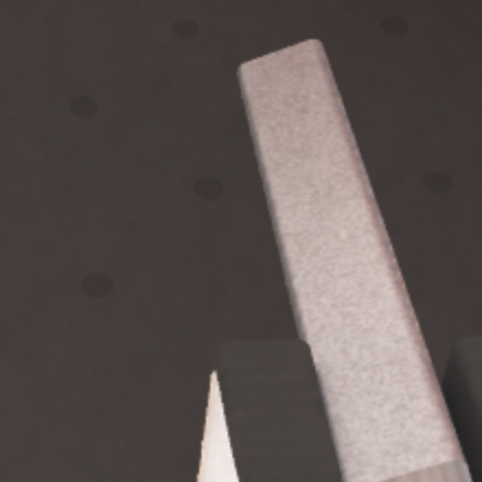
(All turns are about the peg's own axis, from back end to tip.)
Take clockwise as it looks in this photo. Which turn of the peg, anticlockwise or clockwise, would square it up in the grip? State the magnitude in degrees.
Clockwise, 22°
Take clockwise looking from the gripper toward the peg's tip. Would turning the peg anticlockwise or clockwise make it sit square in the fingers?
Clockwise
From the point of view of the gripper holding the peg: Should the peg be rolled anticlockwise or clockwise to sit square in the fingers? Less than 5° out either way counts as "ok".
Clockwise
